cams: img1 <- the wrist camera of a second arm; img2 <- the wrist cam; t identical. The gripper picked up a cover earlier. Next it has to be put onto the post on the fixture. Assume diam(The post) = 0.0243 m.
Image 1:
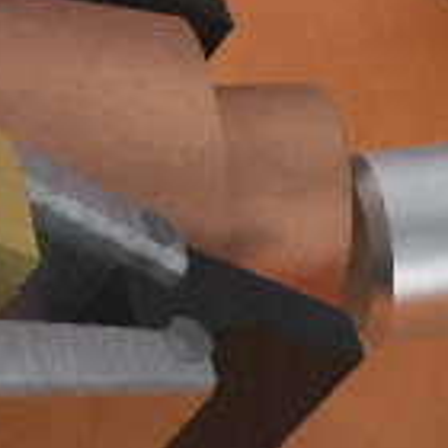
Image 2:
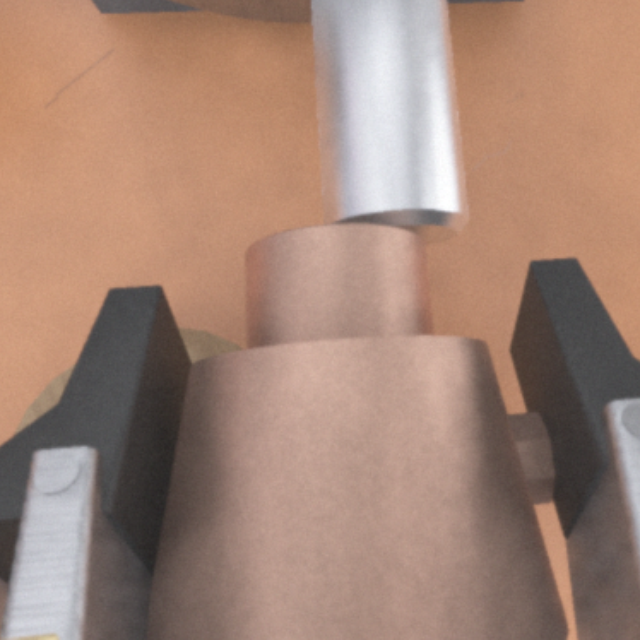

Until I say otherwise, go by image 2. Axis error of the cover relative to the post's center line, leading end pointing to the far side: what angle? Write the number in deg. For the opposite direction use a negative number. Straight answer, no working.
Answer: 5.1
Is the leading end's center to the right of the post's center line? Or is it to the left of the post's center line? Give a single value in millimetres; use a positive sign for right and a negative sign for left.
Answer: -10
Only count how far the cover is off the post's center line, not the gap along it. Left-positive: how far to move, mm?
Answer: -10 mm
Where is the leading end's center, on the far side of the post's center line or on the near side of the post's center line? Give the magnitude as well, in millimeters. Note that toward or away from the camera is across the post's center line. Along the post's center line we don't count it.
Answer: 0 mm
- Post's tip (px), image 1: (348, 253)
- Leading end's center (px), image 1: (315, 201)
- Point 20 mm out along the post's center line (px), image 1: (191, 273)
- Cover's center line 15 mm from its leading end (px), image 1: (202, 206)
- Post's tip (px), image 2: (397, 238)
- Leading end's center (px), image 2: (336, 250)
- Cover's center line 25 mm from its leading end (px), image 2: (345, 406)
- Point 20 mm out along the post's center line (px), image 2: (407, 359)
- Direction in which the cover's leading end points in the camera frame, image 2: [-0.08, -0.96, 0.27]
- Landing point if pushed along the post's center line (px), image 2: (336, 242)
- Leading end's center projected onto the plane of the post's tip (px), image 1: (326, 199)
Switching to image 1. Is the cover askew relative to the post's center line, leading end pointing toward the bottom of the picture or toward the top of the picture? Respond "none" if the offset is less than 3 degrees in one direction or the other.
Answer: Down
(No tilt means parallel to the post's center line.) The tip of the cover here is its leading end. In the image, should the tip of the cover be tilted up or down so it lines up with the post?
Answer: up
